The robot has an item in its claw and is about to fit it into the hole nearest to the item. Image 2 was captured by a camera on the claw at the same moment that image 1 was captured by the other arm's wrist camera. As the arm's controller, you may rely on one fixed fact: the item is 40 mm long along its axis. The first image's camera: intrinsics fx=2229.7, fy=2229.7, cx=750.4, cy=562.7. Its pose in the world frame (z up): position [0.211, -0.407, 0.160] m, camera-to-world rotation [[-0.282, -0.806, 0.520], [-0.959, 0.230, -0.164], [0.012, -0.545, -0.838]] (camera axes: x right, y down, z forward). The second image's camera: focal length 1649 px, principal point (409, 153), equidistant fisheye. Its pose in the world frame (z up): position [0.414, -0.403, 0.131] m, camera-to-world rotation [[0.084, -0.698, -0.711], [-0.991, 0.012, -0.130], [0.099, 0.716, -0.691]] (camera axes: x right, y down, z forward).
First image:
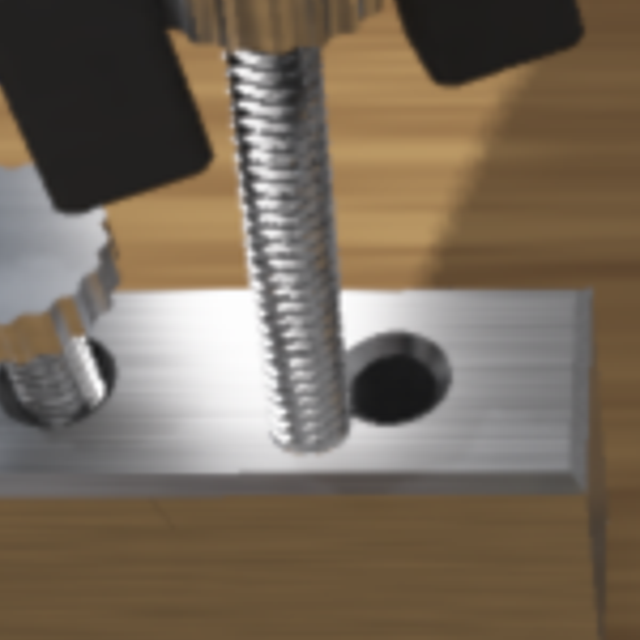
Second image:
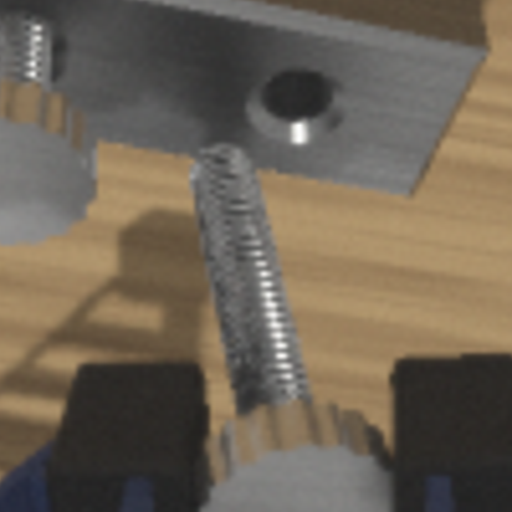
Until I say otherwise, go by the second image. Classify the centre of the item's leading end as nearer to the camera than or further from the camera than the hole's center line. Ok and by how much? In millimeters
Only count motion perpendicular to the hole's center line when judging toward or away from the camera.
4.7 mm further
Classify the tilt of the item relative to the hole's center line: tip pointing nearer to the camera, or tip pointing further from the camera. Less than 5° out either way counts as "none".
Further
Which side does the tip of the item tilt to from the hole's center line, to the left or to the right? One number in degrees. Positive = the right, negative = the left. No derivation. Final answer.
-7
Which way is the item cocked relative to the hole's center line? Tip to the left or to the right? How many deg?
7° left
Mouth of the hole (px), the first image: (391, 377)
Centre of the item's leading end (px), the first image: (310, 429)
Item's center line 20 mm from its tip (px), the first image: (287, 201)
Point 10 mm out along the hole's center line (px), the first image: (374, 289)
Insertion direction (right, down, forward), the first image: [-0.01, 0.55, 0.84]
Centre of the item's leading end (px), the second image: (222, 170)
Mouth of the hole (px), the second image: (297, 106)
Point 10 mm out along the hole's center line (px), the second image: (304, 190)
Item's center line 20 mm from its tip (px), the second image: (256, 323)
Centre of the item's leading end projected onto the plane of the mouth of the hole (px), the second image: (221, 148)
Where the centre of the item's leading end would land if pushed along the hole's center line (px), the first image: (315, 451)
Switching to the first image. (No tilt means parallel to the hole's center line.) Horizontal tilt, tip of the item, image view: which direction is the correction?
Right
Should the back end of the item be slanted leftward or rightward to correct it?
It should be slanted leftward.
